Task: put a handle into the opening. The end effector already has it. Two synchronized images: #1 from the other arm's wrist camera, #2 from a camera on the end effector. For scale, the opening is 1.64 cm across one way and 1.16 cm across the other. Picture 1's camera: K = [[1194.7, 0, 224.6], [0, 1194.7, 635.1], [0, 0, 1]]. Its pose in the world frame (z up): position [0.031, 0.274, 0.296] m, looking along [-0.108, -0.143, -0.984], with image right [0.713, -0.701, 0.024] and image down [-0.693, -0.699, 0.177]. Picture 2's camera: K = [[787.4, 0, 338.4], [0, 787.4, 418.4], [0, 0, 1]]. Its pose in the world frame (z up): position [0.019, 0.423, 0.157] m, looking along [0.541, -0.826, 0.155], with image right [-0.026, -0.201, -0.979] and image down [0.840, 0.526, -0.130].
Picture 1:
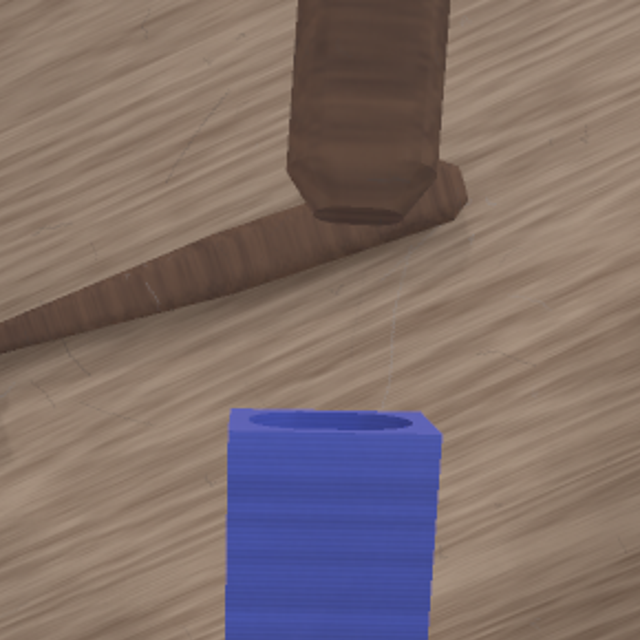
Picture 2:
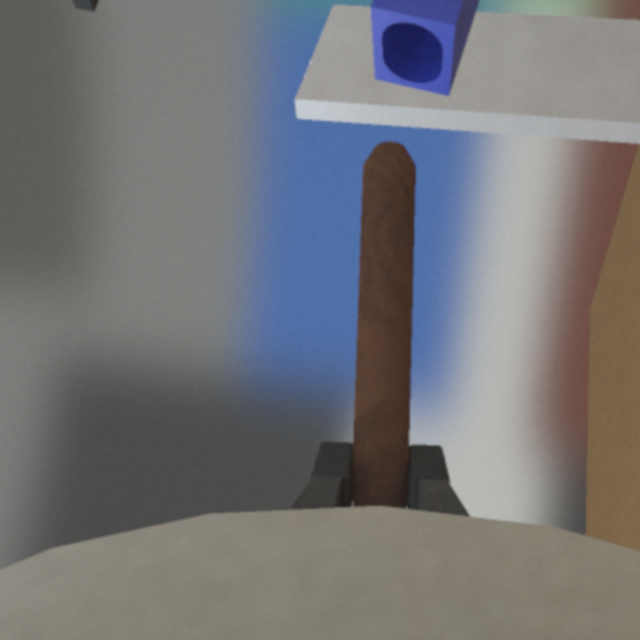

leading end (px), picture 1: (358, 216)
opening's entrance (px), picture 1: (330, 420)
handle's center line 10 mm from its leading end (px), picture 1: (366, 109)
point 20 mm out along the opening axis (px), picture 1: (339, 207)
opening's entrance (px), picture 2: (412, 54)
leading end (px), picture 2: (389, 153)
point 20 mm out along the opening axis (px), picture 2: (380, 149)
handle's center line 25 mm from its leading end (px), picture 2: (385, 284)
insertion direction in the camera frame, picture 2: [0.30, -0.94, 0.17]
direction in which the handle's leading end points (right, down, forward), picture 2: [0.04, -0.99, 0.16]
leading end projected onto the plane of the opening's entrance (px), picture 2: (419, 62)
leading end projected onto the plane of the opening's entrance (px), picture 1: (348, 418)

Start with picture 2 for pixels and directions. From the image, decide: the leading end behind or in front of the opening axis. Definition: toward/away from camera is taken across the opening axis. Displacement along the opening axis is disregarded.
behind

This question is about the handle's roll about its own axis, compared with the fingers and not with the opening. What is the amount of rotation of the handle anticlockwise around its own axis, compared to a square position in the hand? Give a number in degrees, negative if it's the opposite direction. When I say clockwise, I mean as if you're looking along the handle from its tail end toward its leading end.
0

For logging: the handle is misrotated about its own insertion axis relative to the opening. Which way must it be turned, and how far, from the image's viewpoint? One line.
counterclockwise 2 degrees

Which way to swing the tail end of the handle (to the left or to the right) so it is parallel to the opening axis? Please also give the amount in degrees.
15° left

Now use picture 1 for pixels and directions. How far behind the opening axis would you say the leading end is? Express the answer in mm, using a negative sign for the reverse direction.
1.6

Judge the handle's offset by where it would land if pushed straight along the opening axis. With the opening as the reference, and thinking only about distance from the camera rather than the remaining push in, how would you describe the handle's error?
Further from the camera than the target
